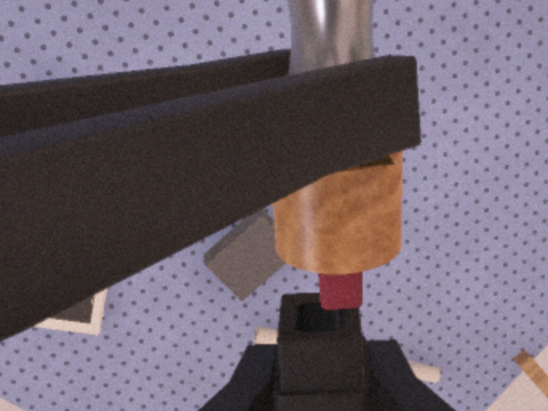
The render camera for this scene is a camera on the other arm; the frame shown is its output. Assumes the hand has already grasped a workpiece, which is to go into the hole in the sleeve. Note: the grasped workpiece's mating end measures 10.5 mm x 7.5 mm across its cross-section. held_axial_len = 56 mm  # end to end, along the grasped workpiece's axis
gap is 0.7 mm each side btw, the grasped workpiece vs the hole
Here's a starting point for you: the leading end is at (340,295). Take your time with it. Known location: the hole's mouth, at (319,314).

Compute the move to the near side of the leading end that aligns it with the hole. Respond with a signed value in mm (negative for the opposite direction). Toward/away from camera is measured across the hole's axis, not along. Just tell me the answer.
-8
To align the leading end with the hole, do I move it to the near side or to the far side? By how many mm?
far side, 8 mm
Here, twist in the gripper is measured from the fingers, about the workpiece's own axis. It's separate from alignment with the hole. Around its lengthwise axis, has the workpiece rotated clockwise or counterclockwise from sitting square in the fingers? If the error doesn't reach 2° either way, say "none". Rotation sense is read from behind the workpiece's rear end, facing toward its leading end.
clockwise
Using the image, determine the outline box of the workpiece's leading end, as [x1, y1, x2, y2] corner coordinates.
[319, 281, 362, 309]
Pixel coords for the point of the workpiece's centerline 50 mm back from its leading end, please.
(330,11)
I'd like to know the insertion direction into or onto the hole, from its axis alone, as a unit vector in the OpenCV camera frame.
[0.04, 0.90, 0.43]
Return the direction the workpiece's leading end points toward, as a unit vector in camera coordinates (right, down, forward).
[0.04, 0.90, 0.42]
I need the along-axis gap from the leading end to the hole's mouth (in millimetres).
8 mm
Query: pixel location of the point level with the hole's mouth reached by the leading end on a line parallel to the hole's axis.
(341,333)
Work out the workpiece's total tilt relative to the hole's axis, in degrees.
0.2°
